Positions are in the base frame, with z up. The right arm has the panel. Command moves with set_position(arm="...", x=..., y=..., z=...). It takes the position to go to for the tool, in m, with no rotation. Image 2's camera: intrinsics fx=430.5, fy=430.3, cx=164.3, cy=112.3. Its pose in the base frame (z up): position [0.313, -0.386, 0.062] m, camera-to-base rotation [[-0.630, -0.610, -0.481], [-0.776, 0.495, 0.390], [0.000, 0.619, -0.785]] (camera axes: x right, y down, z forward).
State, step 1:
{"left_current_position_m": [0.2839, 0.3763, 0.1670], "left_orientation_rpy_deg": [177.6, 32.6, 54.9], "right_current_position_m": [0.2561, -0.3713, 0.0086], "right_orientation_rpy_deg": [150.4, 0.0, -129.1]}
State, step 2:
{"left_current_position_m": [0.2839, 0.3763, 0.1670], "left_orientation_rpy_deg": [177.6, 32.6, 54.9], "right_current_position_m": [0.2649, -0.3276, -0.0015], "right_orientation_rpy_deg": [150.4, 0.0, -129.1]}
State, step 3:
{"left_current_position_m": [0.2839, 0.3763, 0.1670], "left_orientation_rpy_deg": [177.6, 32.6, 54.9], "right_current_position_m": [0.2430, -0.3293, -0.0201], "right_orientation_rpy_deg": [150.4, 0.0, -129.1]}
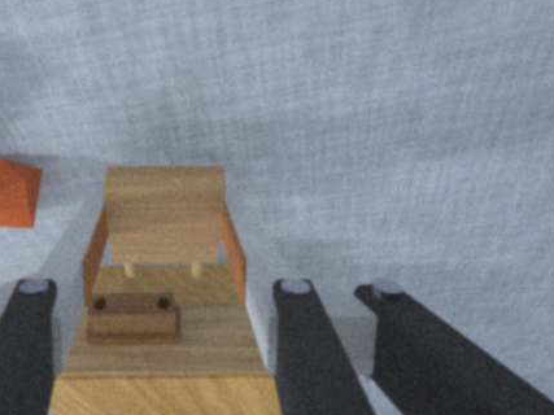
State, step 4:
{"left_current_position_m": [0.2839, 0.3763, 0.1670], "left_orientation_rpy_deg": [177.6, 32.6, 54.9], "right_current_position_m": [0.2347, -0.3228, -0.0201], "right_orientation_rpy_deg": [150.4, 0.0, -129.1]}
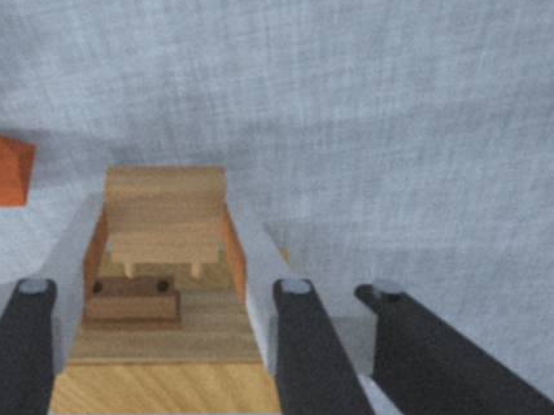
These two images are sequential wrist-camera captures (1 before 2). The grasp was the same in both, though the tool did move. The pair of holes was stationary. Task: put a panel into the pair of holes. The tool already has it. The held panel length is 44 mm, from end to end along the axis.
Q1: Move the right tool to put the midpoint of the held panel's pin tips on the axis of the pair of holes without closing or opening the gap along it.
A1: set_position(arm="right", x=0.2415, y=-0.3139, z=-0.0159)
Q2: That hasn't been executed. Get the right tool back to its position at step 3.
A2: set_position(arm="right", x=0.2430, y=-0.3293, z=-0.0201)
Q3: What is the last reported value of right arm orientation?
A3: [150.4, 0.0, -129.1]
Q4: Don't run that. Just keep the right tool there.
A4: set_position(arm="right", x=0.2347, y=-0.3228, z=-0.0201)
